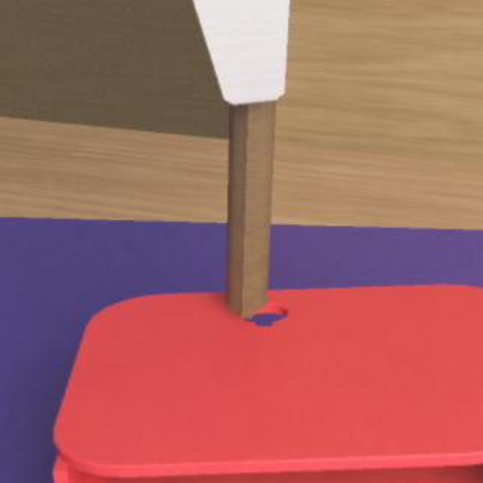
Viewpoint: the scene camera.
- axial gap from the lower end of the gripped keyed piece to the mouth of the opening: 3.8 mm

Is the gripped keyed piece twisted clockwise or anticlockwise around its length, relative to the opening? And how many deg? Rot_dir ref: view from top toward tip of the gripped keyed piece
anticlockwise, 4°
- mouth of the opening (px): (264, 313)

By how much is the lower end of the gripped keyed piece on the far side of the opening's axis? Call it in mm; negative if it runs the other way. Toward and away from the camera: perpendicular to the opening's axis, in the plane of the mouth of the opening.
+0.7
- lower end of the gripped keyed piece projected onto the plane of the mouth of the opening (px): (247, 313)
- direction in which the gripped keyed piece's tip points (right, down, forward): [-0.09, 0.66, 0.74]
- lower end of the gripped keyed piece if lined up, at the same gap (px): (263, 299)
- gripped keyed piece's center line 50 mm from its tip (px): (251, 138)

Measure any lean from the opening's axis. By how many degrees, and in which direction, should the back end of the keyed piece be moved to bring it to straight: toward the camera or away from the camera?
19°, away from the camera
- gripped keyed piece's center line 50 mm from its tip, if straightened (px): (231, 106)

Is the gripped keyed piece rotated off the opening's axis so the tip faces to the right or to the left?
left
